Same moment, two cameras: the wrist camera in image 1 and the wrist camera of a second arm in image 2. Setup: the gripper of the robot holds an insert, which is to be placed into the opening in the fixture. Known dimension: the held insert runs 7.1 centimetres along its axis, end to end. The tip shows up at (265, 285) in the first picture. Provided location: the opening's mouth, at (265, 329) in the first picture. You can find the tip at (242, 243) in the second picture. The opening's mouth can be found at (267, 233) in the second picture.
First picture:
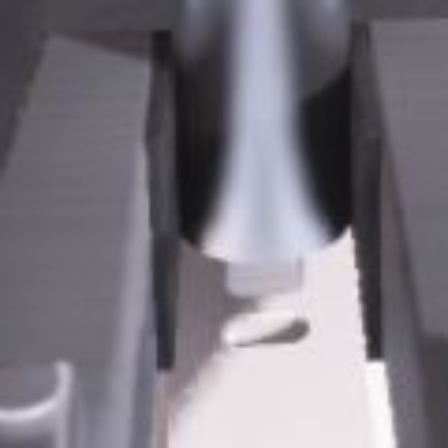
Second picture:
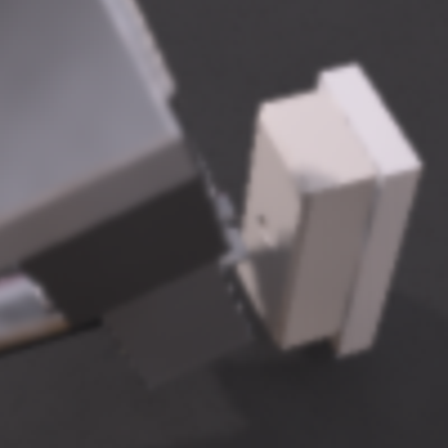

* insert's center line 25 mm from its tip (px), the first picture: (263, 57)
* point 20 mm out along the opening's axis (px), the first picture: (259, 167)
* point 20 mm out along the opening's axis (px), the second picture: (155, 264)
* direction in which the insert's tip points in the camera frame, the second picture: [0.95, -0.29, 0.11]
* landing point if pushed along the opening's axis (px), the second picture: (266, 237)
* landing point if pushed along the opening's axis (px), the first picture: (266, 318)

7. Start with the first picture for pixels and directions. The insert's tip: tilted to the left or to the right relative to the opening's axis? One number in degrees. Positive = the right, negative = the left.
-1

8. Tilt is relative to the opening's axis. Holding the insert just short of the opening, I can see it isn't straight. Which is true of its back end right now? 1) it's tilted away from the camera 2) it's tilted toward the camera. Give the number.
1

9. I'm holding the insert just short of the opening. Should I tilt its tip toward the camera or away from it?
Away from the camera.

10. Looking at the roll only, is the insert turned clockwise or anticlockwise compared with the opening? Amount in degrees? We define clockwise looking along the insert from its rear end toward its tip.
anticlockwise, 1°
